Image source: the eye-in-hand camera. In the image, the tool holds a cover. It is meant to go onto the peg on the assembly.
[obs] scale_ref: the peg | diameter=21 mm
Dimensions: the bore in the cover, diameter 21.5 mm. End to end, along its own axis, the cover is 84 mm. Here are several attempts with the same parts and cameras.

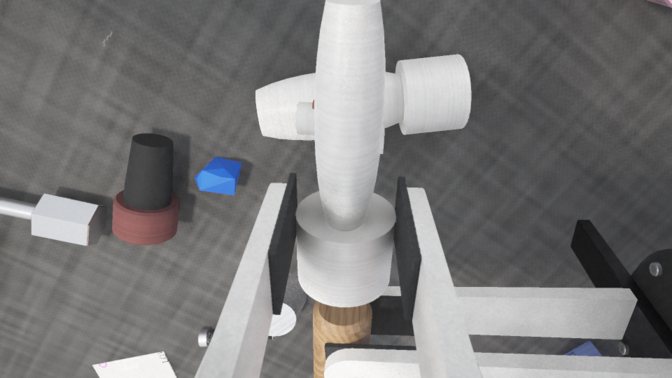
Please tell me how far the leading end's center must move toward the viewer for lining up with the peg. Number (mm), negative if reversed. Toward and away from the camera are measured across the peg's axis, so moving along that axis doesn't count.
0
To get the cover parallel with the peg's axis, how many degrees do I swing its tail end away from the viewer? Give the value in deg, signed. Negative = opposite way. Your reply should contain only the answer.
0
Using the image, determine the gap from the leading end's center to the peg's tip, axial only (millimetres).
15

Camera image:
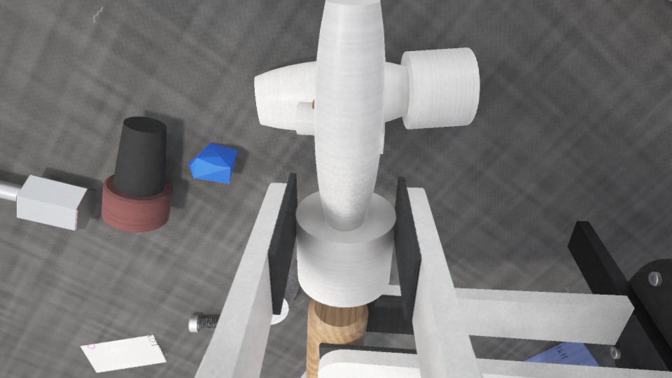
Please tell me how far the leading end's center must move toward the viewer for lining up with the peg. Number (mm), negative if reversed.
3
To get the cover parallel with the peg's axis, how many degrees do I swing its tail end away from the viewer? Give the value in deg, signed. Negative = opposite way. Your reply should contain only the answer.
-3
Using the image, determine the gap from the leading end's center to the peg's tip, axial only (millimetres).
13

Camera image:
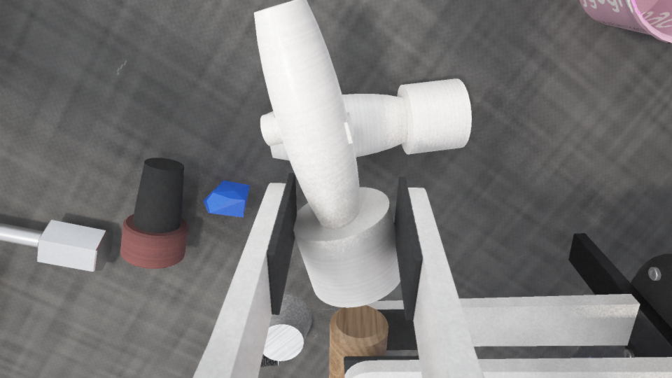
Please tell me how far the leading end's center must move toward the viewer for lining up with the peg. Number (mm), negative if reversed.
-3
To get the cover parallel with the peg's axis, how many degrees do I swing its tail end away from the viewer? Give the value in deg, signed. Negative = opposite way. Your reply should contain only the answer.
2
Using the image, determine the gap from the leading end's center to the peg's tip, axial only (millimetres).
22

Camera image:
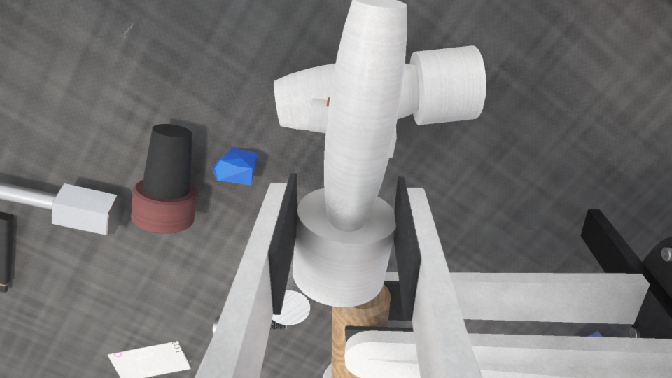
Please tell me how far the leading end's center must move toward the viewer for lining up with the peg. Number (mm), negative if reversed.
-6
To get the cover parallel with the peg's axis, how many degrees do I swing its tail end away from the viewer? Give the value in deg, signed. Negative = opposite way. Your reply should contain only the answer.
0
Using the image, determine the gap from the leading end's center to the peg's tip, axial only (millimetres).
13

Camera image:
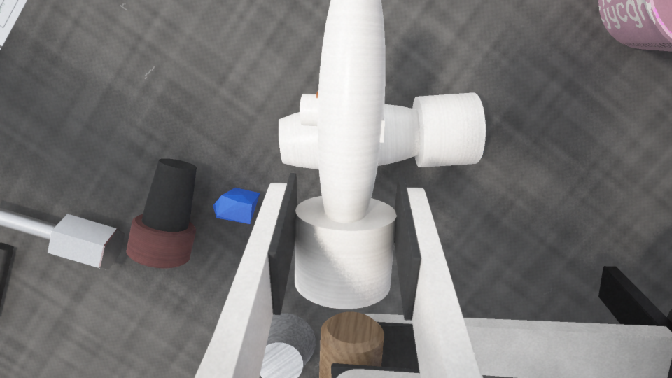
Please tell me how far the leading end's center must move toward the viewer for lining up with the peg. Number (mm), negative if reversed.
0
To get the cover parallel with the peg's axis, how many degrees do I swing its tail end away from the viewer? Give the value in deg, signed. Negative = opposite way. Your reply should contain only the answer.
0
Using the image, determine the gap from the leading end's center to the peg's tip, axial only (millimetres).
16

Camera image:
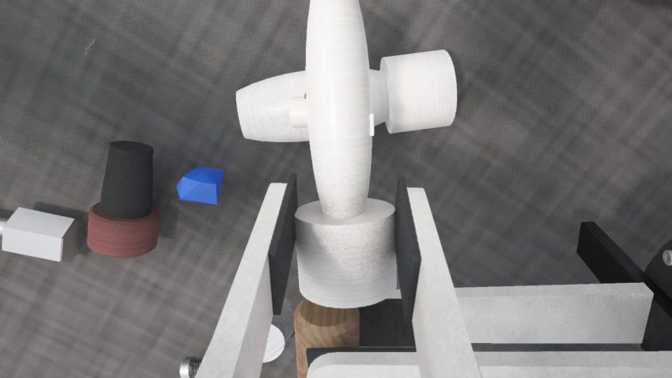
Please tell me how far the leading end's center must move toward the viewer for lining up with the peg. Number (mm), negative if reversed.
2
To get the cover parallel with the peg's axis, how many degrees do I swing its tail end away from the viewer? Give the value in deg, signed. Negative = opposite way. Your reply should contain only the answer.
-10
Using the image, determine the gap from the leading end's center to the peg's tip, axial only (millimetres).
8

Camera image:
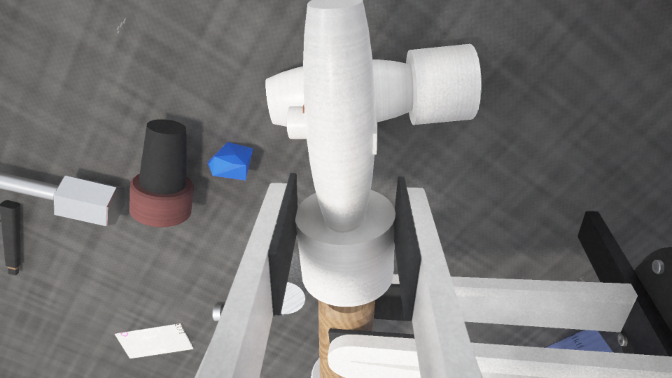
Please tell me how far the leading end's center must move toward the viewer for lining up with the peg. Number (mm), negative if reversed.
-5
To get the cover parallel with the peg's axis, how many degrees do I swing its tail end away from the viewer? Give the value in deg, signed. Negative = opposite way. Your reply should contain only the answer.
-2
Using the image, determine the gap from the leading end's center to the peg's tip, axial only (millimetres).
16
